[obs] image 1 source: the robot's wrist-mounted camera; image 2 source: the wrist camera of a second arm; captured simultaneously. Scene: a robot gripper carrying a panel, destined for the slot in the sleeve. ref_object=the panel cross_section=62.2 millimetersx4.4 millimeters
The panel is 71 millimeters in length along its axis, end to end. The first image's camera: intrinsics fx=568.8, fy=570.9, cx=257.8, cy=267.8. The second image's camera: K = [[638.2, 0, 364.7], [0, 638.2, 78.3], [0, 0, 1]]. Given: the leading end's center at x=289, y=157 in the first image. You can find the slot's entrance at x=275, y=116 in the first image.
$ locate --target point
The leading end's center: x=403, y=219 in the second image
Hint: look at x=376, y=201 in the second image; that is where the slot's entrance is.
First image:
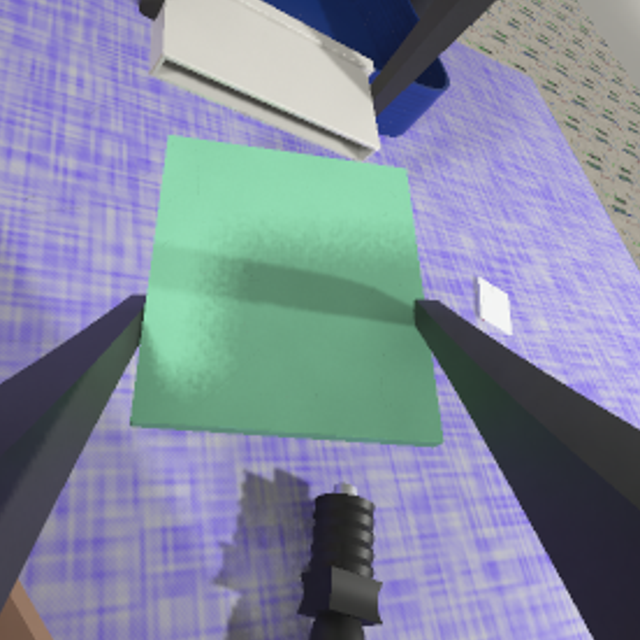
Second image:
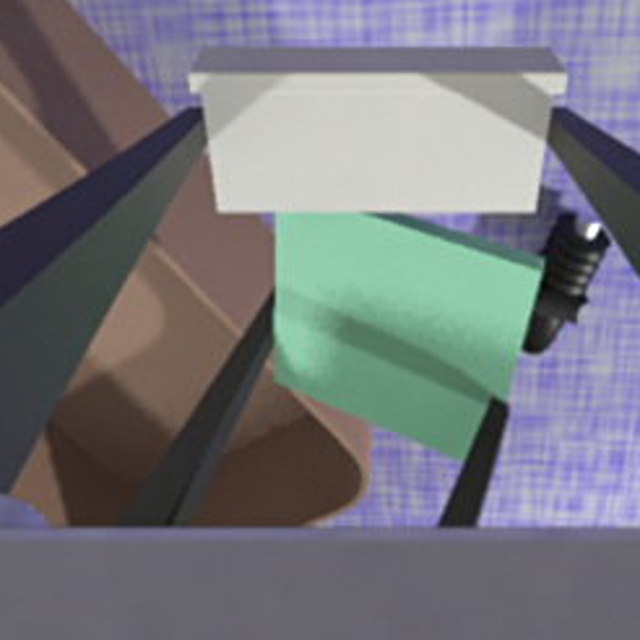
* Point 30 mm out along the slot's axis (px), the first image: x=282, y=215
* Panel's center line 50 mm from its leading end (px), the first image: x=290, y=337
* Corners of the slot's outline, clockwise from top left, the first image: x=165, y=58, x=374, y=150, x=361, y=160, x=155, y=74
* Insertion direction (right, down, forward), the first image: [-0.04, -0.89, 0.46]
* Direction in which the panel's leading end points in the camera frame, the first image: [0.02, -0.87, 0.50]
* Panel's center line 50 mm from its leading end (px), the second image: x=384, y=368
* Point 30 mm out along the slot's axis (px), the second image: x=375, y=301
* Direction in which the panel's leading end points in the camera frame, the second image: [0.07, -0.88, -0.47]
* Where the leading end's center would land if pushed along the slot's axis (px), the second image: x=404, y=190
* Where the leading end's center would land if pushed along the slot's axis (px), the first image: x=287, y=132

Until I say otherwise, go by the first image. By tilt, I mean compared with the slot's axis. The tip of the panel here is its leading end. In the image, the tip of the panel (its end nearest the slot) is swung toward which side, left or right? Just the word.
right

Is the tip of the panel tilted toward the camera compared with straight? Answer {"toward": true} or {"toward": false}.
{"toward": false}

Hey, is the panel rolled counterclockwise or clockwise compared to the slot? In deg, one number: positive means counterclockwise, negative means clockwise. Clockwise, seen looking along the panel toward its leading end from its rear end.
22

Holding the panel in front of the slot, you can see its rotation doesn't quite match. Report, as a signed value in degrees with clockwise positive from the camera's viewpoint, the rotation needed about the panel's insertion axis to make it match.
+22 degrees

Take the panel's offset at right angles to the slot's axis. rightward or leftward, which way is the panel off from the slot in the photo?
rightward

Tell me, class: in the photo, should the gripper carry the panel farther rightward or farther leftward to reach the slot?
It should carry it farther leftward.

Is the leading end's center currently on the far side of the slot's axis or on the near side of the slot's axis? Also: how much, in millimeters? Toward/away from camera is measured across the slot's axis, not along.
Far side, 7 mm

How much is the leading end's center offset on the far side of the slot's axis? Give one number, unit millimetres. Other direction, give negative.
7

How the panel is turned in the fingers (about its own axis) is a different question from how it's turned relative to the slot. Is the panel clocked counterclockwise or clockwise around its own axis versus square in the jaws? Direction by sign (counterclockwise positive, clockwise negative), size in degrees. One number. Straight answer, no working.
-11
